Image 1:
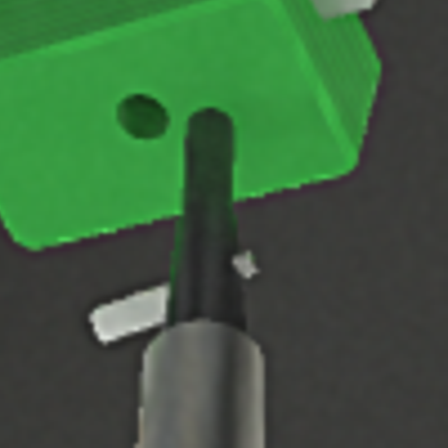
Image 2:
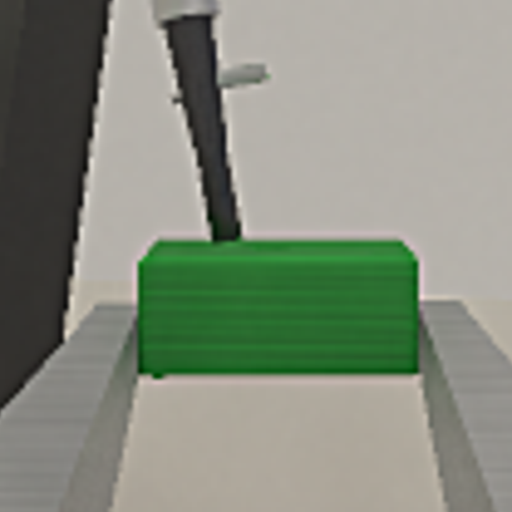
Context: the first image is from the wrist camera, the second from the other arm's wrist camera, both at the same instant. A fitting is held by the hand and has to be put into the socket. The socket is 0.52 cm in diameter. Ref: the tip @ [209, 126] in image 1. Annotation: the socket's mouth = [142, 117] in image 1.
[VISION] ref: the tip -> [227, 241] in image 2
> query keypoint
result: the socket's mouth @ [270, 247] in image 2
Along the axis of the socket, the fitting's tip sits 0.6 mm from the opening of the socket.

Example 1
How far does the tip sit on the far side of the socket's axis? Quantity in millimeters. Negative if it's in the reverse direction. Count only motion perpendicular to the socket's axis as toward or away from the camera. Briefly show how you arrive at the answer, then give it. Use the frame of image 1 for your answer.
Image 1: tip at [209, 126], socket at [142, 117]
Image 2: tip at [227, 241], socket at [270, 247]
Let g be the gap along the axis, d the offset away from image 1's camera, and s the offset to the right in image 1
s ≈ 6.1 mm
In image 1 it looks -1.6 mm out along the axis: 0.62 g + 0.79 d - 0.02 s = -1.6
In image 2 it looks 0.9 mm out along the axis: 0.99 g + 0.09 d + 0.08 s = 0.9
Solving: g = 0.6 mm, d = -2.4 mm
Answer: -2.4
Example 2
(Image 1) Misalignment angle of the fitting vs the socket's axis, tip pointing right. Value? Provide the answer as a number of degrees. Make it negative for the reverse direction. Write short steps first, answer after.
Tip at [209, 126]
30 mm back along its center line: [203, 347]
If it were straight, that would be at [129, 340]
The difference has a component of 71.4 px right
At about 12.48 px/mm, that's 71.4 / 12.48 = 5.7 mm
Its back end leans asin(5.7 / 30) = 11° that way, so its tip points left
Answer: -11
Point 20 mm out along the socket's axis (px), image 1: [85, 250]
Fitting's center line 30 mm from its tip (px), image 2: [190, 35]
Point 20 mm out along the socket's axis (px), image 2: [269, 104]
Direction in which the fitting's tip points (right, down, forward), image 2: [0.18, 0.98, -0.08]
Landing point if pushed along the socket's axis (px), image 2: [227, 245]
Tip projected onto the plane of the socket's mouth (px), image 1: [211, 123]
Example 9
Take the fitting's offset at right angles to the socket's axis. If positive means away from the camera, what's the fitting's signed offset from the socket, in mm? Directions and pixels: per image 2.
+2.7 mm
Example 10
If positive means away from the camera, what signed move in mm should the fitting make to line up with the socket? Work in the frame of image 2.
-2.7 mm
